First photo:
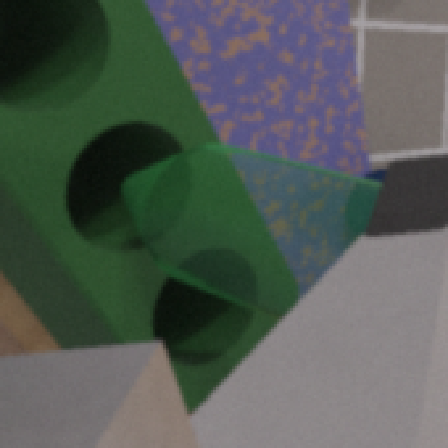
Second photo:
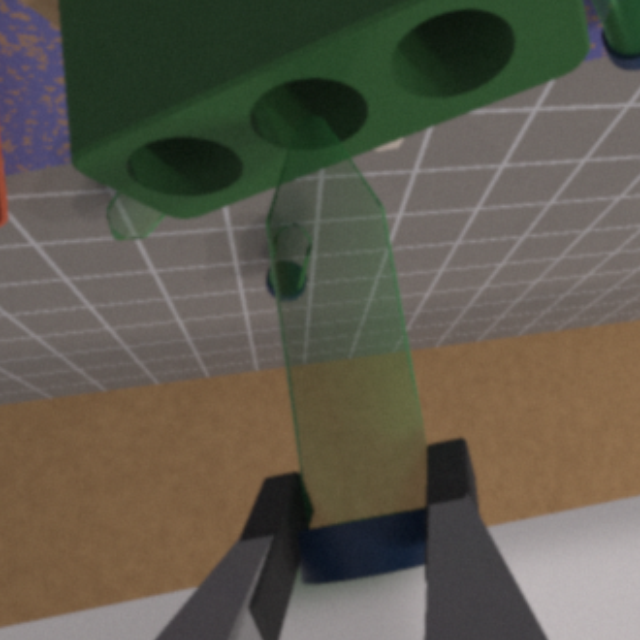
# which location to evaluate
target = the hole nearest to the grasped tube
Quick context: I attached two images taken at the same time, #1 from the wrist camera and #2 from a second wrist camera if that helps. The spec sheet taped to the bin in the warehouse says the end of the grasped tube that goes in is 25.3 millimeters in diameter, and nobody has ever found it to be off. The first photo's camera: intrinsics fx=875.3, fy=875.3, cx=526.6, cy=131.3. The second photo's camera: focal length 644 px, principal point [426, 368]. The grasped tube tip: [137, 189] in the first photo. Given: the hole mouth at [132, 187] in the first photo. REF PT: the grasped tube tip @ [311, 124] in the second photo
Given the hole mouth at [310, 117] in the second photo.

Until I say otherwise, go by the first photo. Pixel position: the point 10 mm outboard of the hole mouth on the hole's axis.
[161, 196]
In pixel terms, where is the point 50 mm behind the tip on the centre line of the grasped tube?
[310, 245]
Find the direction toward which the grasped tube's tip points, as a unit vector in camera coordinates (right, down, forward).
[-0.82, -0.15, 0.56]
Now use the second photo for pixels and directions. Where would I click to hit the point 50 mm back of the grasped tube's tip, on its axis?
[345, 341]
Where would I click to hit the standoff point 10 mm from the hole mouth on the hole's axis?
[317, 157]
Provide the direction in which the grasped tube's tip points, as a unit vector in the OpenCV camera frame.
[-0.18, -0.96, 0.19]
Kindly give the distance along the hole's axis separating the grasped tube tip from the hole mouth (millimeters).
1.8 mm
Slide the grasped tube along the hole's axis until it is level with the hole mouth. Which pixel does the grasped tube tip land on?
[309, 117]
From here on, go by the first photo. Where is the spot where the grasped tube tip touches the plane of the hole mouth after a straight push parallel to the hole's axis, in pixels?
[132, 187]
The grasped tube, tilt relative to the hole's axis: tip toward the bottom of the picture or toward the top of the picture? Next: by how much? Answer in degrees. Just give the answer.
0°
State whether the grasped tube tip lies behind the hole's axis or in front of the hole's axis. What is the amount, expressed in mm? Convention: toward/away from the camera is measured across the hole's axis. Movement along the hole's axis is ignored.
0.0 mm
